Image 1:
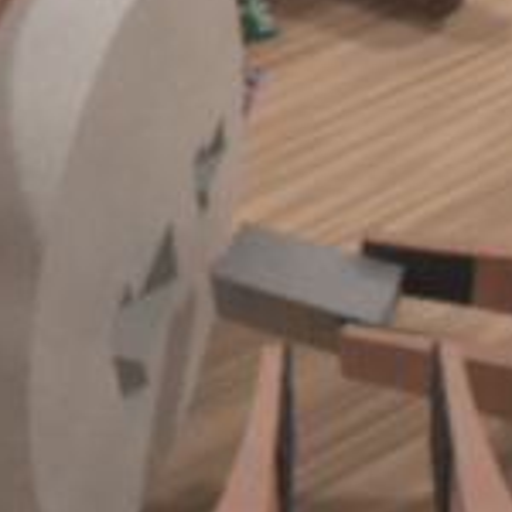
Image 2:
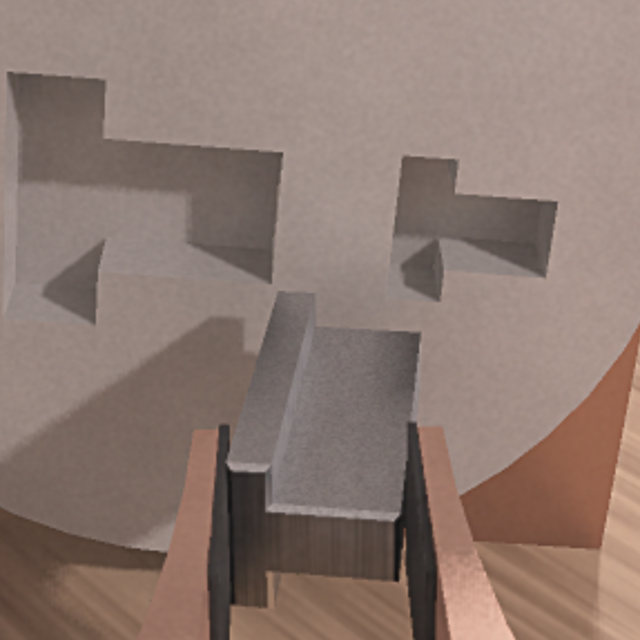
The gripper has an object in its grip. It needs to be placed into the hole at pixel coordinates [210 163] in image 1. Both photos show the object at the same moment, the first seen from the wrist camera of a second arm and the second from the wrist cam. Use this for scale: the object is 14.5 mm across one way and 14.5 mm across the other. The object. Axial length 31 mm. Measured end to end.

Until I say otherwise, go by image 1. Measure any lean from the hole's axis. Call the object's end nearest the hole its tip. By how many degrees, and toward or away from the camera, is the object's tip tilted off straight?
5.3 degrees, away from the camera.
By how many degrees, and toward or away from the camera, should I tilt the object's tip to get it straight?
5.3 degrees, toward the camera.
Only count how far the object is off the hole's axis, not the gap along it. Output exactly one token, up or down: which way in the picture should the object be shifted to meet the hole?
up
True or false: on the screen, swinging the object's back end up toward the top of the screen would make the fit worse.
False
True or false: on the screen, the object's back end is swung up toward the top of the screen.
False
